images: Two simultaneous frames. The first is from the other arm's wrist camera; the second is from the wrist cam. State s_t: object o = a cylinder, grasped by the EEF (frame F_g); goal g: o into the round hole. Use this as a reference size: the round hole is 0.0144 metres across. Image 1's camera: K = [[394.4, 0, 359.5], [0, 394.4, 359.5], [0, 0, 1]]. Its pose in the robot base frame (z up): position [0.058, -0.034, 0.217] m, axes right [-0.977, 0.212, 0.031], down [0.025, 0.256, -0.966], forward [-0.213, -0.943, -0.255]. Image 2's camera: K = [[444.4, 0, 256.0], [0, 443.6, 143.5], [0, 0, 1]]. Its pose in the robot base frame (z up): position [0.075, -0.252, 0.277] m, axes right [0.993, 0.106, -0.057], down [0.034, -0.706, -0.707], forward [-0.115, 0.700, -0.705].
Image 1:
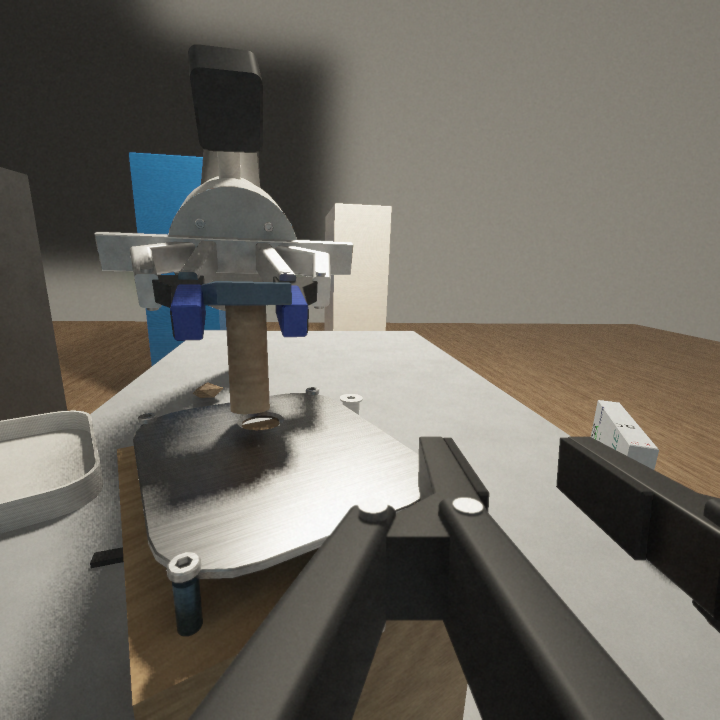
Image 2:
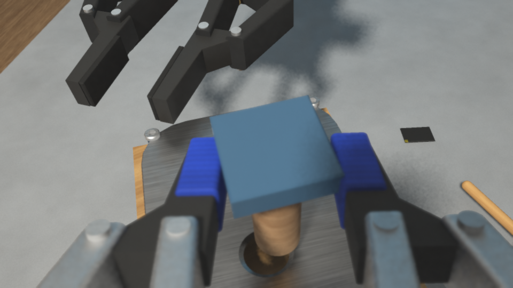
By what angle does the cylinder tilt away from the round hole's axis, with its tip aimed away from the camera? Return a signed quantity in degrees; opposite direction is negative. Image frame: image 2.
7
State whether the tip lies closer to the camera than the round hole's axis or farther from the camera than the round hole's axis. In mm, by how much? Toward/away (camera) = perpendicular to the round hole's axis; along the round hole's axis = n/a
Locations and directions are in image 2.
2.2 mm farther
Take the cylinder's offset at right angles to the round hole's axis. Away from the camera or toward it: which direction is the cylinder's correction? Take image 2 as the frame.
Toward the camera.
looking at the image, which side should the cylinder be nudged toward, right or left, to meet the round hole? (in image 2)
left
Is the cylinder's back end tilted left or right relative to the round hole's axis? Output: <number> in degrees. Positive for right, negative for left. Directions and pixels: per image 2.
0
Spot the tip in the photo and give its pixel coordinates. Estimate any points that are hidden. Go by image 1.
x=250, y=409
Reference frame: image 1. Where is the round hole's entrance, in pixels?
x=260, y=420
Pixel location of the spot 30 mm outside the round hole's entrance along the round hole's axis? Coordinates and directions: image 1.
x=258, y=343
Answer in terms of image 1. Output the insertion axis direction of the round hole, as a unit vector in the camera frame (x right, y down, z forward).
[-0.03, 0.97, 0.26]
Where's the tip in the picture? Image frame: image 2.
x=277, y=234
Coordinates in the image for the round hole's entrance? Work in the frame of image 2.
x=266, y=252
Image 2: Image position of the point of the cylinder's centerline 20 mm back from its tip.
x=275, y=201
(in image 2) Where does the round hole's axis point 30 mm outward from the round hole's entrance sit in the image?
x=261, y=191
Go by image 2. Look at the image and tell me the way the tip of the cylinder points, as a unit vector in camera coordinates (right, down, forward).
[0.06, 0.62, 0.79]
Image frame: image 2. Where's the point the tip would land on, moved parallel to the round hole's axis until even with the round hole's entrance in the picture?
x=277, y=245
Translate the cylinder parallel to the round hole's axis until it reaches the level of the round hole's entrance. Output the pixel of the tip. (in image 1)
x=251, y=424
